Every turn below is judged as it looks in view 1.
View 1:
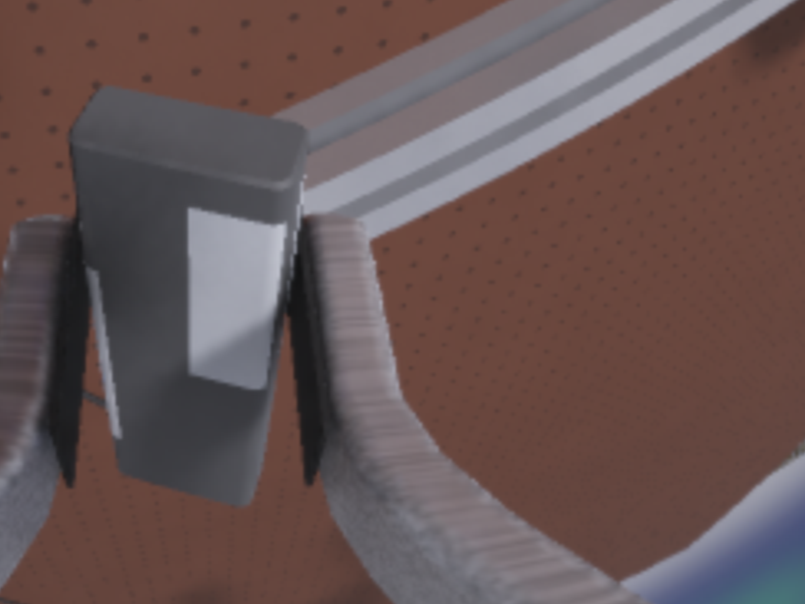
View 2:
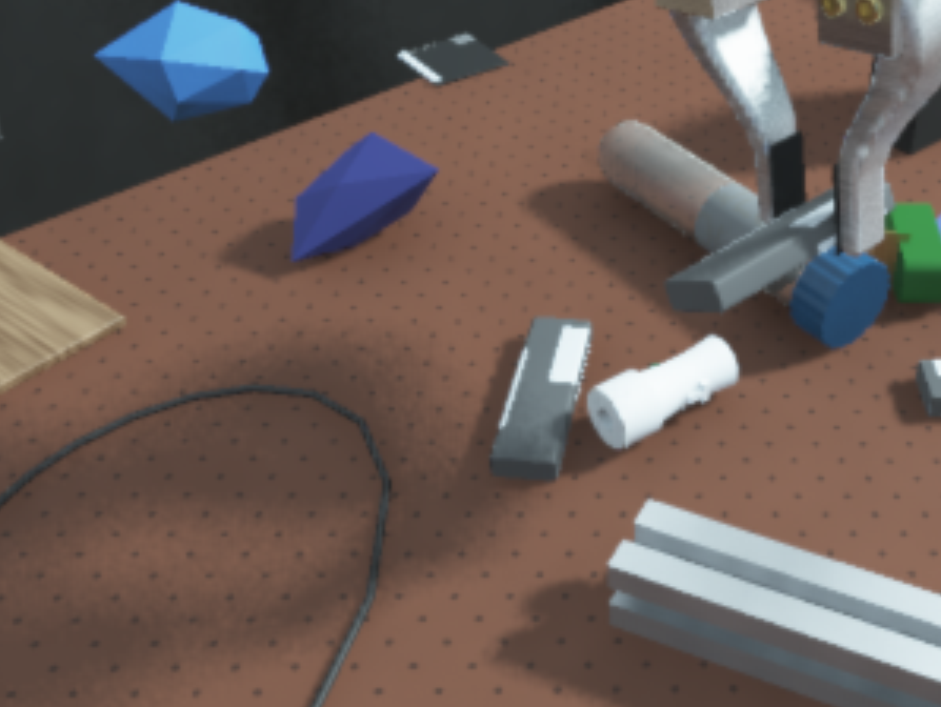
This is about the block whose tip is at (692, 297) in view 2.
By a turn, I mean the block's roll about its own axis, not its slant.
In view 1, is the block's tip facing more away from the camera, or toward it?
away

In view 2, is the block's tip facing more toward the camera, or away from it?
toward

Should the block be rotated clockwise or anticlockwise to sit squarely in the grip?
anticlockwise
